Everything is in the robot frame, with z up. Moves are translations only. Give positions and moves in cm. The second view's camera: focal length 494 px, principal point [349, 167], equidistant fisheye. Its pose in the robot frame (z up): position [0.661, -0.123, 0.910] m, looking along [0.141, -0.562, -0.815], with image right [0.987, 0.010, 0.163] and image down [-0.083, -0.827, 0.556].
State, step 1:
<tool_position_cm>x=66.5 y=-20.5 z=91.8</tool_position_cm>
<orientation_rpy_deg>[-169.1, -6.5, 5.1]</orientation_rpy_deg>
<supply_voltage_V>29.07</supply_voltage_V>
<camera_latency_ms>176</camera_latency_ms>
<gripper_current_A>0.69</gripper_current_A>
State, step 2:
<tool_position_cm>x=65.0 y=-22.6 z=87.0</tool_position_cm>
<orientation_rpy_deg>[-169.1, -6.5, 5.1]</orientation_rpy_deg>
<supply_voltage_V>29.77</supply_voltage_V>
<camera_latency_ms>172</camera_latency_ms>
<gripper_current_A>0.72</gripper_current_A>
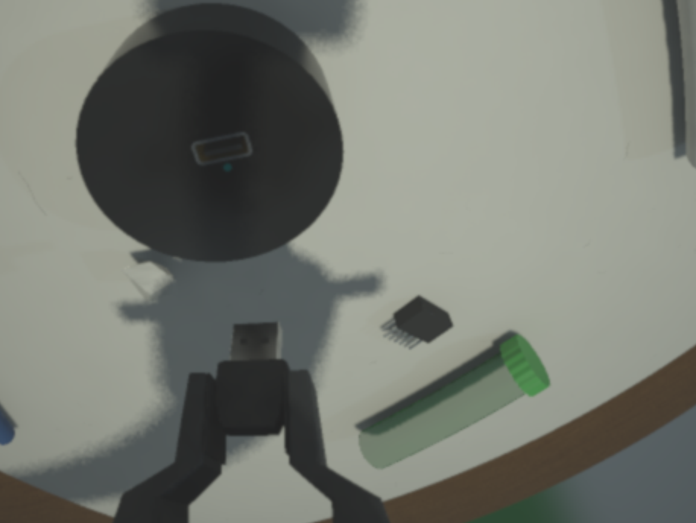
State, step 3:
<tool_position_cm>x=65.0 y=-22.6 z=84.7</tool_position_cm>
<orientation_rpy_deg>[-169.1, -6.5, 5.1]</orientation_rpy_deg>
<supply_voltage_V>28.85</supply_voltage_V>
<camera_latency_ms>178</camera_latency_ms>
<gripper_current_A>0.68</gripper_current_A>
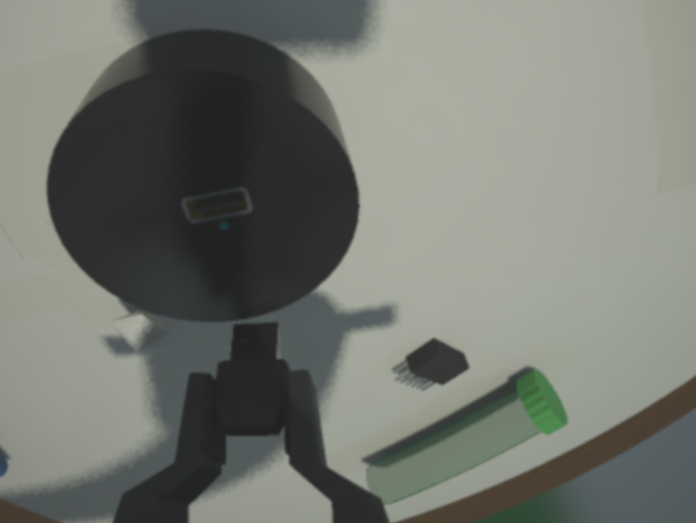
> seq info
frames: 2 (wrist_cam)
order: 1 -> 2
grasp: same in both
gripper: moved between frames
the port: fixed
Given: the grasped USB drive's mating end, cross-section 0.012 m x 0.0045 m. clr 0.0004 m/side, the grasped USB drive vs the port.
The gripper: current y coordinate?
-22.6

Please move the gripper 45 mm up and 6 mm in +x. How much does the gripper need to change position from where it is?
x=0.6 y=0.0 z=4.5

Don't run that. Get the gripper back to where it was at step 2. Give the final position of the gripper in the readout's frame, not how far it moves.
x=65.0 y=-22.6 z=87.0
